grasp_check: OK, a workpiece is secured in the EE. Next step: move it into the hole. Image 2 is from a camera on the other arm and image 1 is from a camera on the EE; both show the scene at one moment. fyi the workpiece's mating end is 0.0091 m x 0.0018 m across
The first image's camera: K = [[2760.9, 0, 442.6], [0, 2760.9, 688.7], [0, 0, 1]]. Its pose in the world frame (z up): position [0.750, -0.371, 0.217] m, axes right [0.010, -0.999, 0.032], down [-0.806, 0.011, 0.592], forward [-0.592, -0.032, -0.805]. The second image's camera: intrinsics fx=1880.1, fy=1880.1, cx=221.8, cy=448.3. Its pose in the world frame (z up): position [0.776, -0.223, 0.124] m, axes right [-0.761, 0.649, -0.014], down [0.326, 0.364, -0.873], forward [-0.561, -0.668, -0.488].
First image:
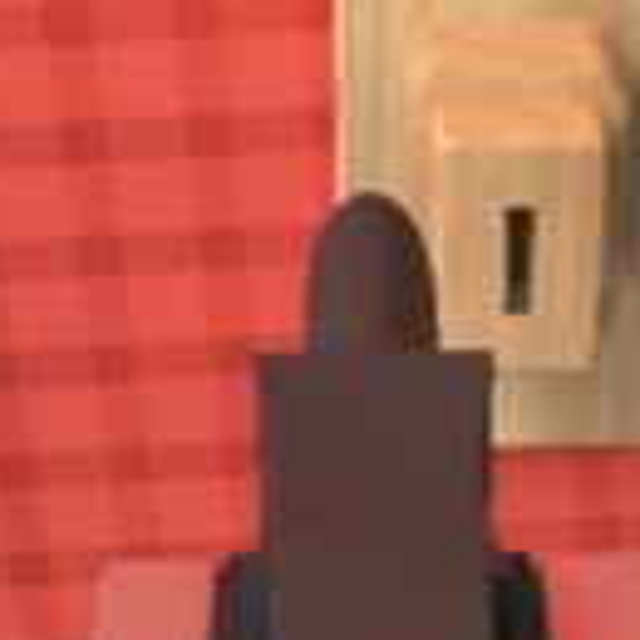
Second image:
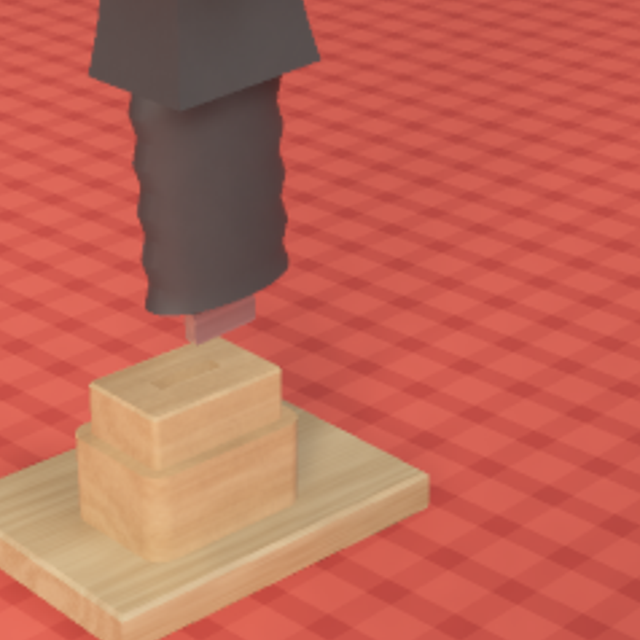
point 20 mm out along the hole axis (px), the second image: [181, 224]
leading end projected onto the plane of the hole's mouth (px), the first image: [367, 212]
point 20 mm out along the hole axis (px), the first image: [534, 386]
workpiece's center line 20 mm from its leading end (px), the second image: [211, 169]
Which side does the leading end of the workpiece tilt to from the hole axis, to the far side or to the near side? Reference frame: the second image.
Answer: far side
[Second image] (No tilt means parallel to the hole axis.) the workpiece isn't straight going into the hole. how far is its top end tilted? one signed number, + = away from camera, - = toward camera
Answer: -2°
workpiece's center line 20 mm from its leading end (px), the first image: [372, 404]
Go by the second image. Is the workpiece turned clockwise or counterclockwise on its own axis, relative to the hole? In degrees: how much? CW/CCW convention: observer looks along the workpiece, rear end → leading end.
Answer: 0°
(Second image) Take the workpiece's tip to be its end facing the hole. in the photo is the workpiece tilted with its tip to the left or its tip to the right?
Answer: right
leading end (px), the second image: [221, 330]
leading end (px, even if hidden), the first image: [369, 282]
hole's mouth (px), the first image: [519, 261]
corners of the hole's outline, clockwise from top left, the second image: [149, 383], [209, 359], [221, 365], [161, 389]
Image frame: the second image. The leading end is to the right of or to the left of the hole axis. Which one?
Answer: right
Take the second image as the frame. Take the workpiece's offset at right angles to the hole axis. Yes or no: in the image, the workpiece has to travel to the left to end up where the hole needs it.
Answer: Yes
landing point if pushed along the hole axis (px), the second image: [222, 420]
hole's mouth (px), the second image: [185, 374]
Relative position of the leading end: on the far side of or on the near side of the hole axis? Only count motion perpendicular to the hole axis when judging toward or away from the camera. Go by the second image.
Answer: near side
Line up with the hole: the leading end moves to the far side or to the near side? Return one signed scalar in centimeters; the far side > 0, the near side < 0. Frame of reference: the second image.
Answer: 1.22
